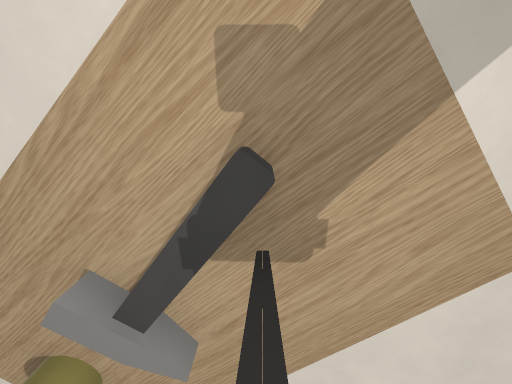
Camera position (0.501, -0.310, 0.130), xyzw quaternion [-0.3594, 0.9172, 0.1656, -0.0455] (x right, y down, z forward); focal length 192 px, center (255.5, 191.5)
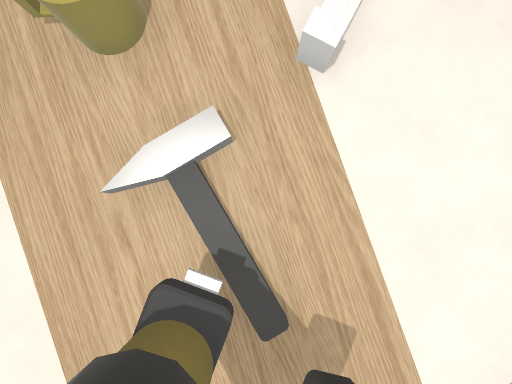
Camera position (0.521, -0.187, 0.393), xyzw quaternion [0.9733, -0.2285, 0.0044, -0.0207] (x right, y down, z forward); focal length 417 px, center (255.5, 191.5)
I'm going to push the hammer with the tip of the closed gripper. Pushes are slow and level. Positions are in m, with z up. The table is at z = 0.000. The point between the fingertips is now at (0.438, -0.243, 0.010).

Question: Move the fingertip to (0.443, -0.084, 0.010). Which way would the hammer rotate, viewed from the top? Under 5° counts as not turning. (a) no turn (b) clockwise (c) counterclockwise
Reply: b

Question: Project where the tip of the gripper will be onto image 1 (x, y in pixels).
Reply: (147, 348)

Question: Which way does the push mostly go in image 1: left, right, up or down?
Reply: left

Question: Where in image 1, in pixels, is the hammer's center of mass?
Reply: (126, 318)

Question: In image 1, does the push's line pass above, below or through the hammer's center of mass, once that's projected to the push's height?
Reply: Below it
